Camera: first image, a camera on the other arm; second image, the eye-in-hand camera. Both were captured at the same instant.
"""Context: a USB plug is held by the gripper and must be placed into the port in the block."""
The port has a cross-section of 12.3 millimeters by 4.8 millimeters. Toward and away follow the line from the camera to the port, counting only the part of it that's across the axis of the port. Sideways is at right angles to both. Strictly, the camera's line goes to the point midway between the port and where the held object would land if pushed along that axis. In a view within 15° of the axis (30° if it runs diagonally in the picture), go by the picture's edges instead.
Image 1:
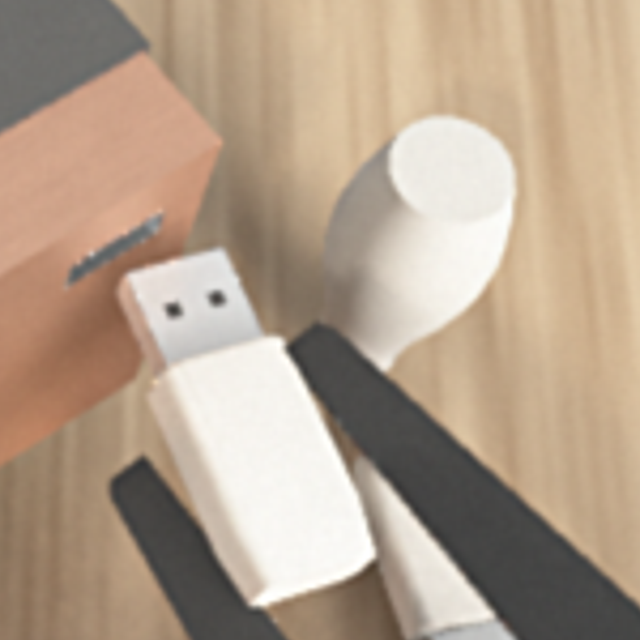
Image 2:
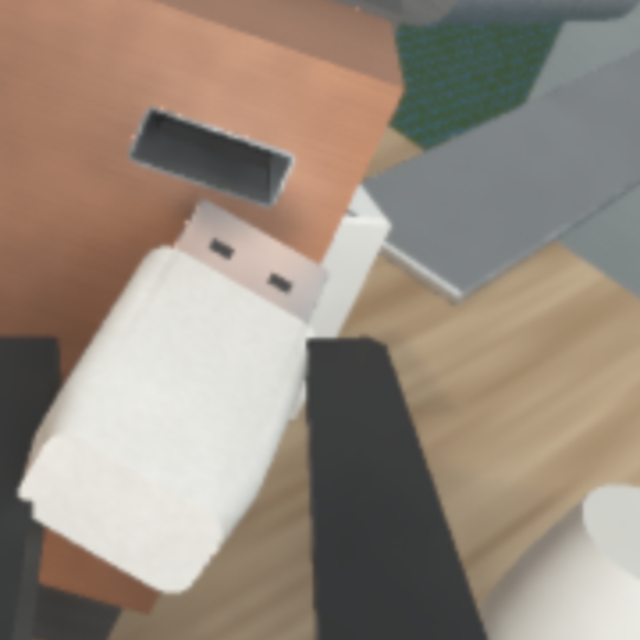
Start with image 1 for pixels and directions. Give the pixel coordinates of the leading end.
(168, 268)

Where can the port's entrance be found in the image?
(114, 248)

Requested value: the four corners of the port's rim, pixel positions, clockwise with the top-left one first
(72, 265), (163, 210), (156, 231), (66, 286)

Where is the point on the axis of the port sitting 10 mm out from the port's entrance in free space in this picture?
(172, 318)

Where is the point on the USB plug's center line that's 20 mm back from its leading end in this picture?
(243, 430)

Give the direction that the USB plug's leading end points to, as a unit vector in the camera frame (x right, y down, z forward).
[-0.33, -0.85, 0.41]

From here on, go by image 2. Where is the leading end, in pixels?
(255, 253)

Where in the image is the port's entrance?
(211, 157)

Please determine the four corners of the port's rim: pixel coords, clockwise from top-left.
(150, 108), (292, 157), (271, 205), (130, 157)

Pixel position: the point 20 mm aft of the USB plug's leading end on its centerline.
(189, 380)

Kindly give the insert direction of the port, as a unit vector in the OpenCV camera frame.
[-0.01, -0.34, 0.94]

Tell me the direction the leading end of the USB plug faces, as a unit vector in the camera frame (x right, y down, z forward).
[0.24, -0.29, 0.93]

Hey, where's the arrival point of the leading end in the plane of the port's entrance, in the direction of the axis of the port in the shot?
(254, 233)

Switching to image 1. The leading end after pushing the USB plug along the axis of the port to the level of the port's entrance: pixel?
(149, 245)

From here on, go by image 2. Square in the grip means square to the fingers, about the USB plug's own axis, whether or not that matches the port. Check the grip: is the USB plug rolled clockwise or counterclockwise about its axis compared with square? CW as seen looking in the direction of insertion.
Clockwise

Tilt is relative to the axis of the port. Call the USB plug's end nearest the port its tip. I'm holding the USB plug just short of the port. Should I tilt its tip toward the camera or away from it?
Toward the camera.

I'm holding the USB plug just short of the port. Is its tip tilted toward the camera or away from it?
Away from the camera.

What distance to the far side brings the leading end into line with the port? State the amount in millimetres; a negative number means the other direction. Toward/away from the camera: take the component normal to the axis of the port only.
-7.1

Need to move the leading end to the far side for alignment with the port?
No

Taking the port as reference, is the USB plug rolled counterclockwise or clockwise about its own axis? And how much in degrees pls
5 degrees clockwise

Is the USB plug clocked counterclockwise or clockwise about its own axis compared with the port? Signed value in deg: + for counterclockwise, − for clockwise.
-5

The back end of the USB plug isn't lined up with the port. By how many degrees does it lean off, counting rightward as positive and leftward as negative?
-14°
